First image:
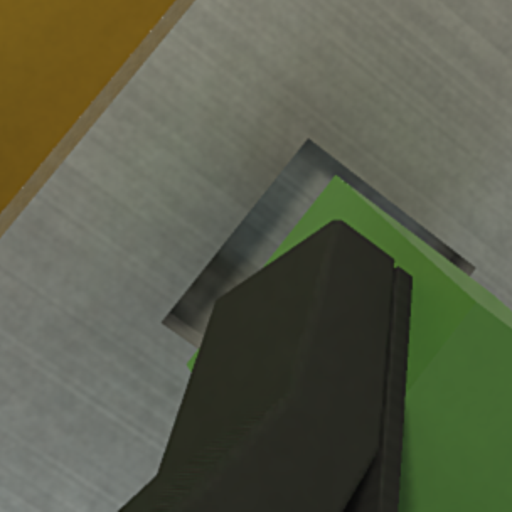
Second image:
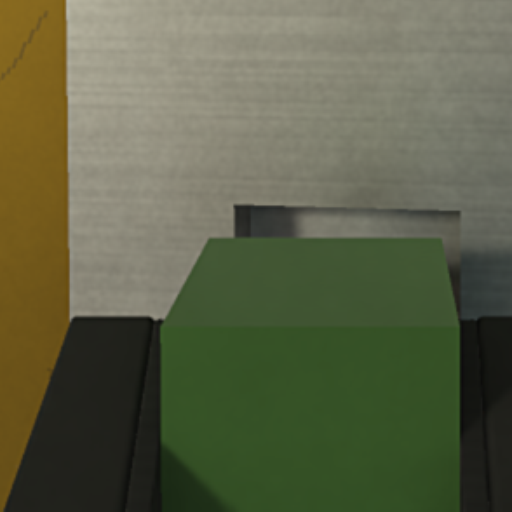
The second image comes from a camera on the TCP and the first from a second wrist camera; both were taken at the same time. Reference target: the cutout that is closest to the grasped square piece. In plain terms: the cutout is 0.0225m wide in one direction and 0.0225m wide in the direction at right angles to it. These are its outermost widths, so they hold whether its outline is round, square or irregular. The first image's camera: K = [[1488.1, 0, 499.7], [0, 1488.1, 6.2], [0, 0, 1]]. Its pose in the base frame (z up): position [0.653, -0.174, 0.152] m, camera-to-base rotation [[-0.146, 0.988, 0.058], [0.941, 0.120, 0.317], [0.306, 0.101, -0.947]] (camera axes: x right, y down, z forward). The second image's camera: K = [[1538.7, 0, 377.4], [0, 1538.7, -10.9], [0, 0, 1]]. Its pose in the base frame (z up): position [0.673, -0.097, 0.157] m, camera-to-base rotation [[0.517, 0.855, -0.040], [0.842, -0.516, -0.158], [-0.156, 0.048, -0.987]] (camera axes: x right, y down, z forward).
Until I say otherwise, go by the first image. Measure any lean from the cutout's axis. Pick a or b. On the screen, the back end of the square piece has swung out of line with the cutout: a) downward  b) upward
a
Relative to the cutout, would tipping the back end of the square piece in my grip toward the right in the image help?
No
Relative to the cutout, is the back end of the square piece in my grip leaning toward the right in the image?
Yes
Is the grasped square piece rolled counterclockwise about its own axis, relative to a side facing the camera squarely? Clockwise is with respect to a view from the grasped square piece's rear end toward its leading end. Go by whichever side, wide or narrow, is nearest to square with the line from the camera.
Yes
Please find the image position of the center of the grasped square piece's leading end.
(346, 327)
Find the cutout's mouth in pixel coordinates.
(323, 294)
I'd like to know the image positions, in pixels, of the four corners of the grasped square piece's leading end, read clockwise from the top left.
(335, 174), (492, 294), (355, 472), (186, 364)
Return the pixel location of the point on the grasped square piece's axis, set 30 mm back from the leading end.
(478, 481)
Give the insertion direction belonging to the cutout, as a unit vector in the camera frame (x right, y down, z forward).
[-0.31, -0.10, 0.95]
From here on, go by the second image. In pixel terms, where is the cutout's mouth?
(346, 321)
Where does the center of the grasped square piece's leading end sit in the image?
(325, 352)
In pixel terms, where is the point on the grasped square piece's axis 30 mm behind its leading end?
(311, 468)
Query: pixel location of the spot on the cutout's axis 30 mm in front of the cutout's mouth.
(278, 421)
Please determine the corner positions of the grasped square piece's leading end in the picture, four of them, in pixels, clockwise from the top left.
(209, 237), (441, 237), (441, 466), (210, 466)
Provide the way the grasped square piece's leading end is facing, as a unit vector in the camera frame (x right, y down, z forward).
[0.00, -0.04, 1.00]
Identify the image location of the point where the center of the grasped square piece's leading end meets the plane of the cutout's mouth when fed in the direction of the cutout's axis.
(346, 321)
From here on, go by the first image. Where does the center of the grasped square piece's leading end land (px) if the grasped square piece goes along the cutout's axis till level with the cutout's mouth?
(323, 294)
